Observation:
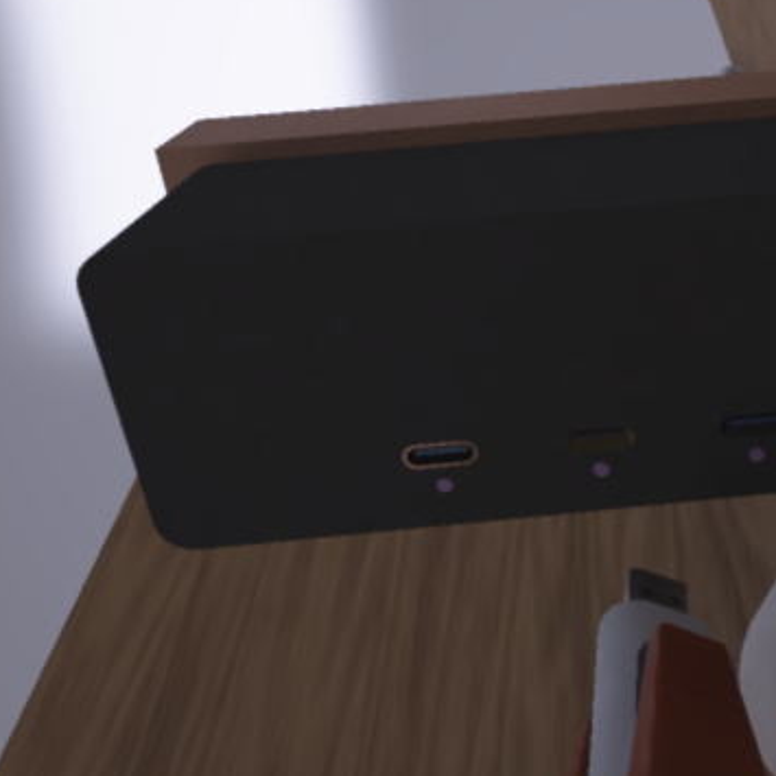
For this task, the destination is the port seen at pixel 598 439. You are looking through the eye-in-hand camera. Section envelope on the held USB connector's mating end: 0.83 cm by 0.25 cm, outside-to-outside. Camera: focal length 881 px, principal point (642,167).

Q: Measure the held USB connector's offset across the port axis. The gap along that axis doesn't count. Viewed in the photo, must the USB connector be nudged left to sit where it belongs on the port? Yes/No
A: Yes
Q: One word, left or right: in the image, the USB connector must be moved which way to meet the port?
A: left
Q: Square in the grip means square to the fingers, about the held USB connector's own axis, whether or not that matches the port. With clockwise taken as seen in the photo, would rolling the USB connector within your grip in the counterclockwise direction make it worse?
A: Yes
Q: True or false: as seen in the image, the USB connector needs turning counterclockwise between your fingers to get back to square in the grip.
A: False
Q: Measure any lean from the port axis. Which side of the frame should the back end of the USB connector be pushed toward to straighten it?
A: Right
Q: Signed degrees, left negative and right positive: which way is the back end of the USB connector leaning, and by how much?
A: -4.1°
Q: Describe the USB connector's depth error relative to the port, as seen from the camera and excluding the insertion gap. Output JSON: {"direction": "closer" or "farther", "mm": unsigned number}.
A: {"direction": "farther", "mm": 14.4}
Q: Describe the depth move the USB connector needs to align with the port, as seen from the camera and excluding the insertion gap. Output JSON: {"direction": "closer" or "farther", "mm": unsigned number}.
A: {"direction": "closer", "mm": 14.4}
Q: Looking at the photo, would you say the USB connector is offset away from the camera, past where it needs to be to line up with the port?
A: Yes
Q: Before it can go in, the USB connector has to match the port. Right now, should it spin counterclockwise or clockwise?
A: counterclockwise
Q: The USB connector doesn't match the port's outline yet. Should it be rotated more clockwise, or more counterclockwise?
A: It should be rotated more counterclockwise.
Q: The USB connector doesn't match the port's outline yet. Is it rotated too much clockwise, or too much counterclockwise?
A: It's rotated too much clockwise.
